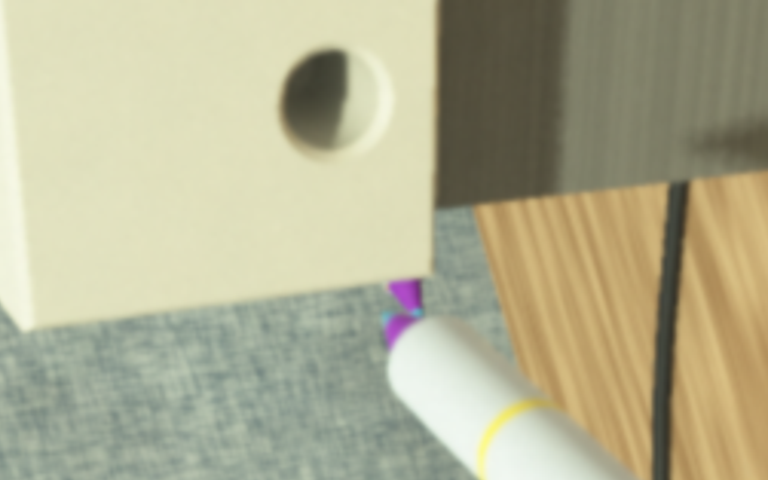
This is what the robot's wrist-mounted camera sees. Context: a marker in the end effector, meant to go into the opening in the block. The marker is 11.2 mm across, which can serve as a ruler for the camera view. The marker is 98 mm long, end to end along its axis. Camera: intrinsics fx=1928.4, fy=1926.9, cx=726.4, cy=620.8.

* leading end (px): x=387, y=315
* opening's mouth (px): x=336, y=103
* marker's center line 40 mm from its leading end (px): x=542, y=464
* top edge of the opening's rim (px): x=329, y=52
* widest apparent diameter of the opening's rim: 104 px
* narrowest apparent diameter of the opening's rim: 95 px
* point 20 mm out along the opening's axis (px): x=403, y=154
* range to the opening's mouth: 25.6 cm
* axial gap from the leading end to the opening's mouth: 0.0312 m
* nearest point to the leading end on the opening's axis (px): x=445, y=185
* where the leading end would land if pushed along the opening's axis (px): x=284, y=223

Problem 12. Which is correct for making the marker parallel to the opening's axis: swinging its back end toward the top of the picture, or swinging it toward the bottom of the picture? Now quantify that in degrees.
0°

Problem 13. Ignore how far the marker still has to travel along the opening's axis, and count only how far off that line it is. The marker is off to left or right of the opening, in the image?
Left

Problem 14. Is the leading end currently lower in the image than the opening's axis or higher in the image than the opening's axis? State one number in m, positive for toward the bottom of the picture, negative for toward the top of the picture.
0.0140

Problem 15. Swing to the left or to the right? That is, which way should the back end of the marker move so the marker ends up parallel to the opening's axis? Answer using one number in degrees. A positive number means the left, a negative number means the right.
-1
